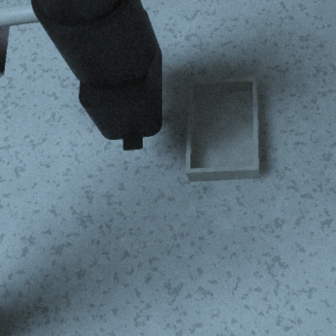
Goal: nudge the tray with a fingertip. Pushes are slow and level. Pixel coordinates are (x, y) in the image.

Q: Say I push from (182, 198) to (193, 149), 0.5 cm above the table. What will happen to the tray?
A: It slides, and turns clockwise by about 20° (seen from above).

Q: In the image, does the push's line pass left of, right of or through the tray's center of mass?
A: Left of it

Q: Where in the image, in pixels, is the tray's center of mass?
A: (224, 130)

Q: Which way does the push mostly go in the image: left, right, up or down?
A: up
